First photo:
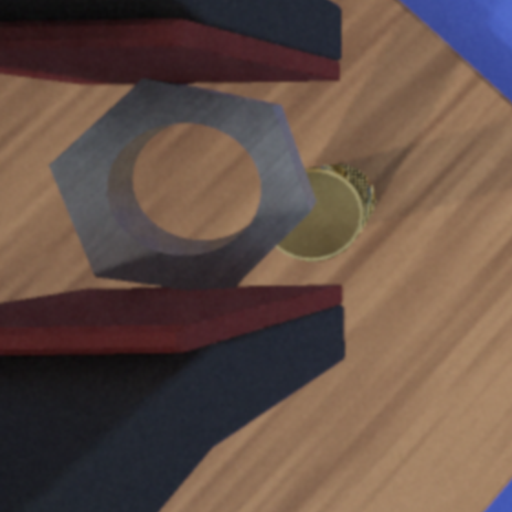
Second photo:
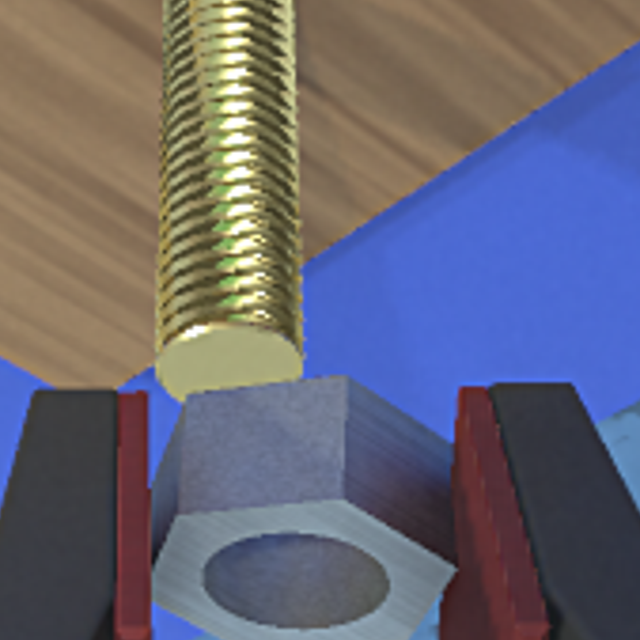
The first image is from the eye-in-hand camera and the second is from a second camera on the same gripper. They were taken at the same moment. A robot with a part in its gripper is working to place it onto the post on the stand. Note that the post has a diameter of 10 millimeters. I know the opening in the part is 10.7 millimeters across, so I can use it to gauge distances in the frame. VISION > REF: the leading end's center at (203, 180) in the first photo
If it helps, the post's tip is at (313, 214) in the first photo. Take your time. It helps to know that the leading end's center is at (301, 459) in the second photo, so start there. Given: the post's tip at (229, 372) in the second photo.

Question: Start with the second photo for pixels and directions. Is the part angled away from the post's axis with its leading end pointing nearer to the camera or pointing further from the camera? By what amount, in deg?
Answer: 1.6° nearer

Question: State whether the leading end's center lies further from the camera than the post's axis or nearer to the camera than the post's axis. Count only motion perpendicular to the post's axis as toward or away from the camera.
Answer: Nearer

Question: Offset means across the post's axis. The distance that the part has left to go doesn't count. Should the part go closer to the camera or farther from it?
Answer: Farther

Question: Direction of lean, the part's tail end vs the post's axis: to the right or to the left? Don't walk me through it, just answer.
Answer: Left
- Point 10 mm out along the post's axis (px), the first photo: (302, 221)
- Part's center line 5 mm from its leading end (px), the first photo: (193, 185)
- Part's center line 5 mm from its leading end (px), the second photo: (298, 530)
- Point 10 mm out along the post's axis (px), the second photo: (229, 498)
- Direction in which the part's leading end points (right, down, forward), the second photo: [0.09, -0.84, 0.54]
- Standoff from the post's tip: 12.5 mm
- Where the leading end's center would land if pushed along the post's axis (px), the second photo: (297, 297)
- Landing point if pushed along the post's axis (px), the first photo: (229, 176)

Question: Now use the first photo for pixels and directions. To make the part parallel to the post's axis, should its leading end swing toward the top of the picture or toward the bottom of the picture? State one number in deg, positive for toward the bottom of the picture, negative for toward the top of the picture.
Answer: 3.5
